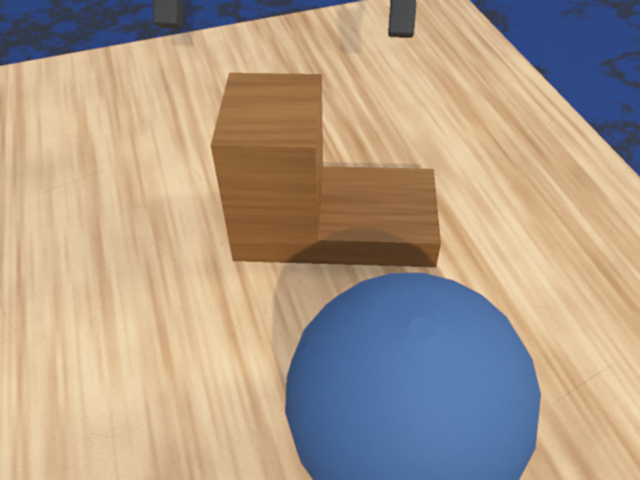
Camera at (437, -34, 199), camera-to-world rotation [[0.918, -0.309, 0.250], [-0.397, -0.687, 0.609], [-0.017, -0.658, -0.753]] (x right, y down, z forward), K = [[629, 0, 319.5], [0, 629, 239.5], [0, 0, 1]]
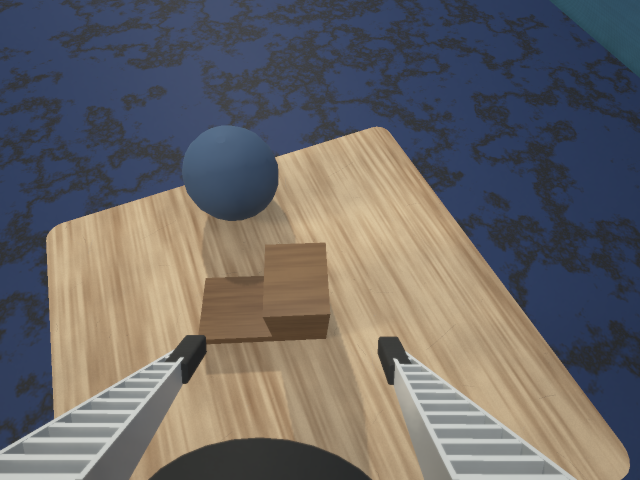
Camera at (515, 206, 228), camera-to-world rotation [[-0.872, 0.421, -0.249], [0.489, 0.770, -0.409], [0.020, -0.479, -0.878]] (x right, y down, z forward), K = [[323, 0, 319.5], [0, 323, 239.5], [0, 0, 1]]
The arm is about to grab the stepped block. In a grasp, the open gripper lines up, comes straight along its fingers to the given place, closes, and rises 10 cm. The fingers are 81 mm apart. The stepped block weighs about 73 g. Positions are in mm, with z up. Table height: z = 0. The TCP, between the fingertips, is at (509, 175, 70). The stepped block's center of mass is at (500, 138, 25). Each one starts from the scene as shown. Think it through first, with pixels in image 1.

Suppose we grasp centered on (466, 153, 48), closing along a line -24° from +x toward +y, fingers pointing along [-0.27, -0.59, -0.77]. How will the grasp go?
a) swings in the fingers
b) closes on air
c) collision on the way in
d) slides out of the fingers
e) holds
Open fingertips: (91, 140) and (307, 139)
Their height above the table: 48 mm
Way in: a finger hits the stepped block at (321, 82).
Answer: c

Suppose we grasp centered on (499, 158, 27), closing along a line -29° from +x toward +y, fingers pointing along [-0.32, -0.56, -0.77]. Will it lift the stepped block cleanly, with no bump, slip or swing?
Open fingertips: (184, 143) and (377, 154)
Their height above the table: 27 mm
Way in: clear.
The fingers overlap it by 12 mm from their tips.
Width at the pads: 35 mm
Once gripped, the pads press on it head-on.
Weight: about 73 g
Center of mass: (301, 182)
The pads can hold that.
Answer: Yes
